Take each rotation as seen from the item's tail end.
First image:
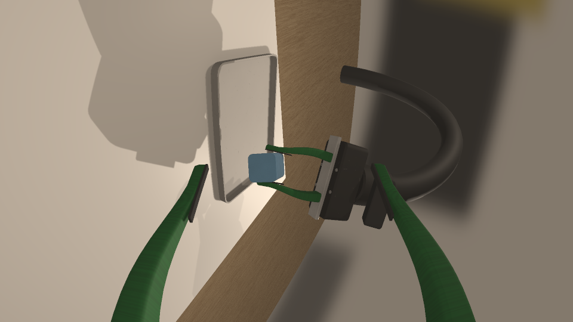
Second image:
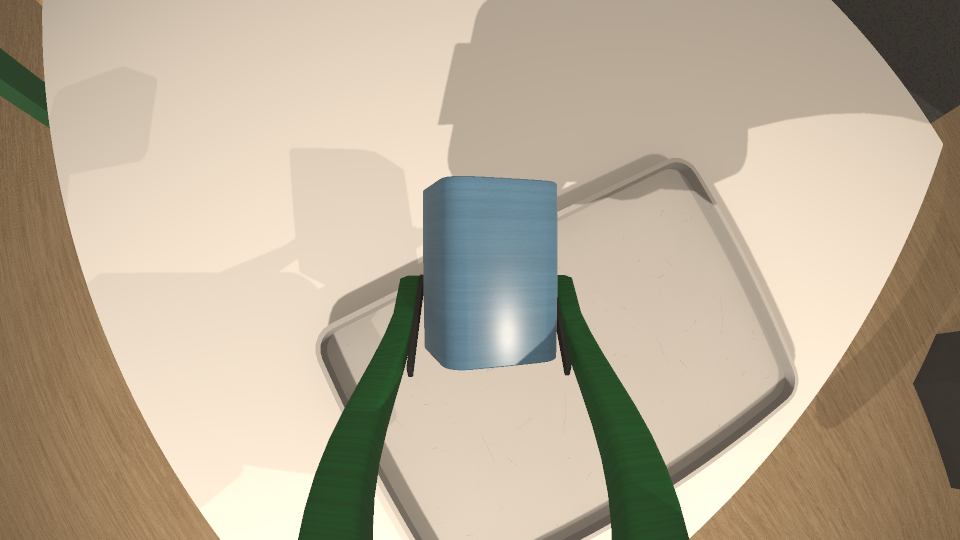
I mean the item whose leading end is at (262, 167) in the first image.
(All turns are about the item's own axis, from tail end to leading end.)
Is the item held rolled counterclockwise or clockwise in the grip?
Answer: Clockwise
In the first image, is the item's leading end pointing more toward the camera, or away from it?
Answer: Toward
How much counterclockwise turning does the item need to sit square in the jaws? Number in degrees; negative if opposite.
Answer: 18
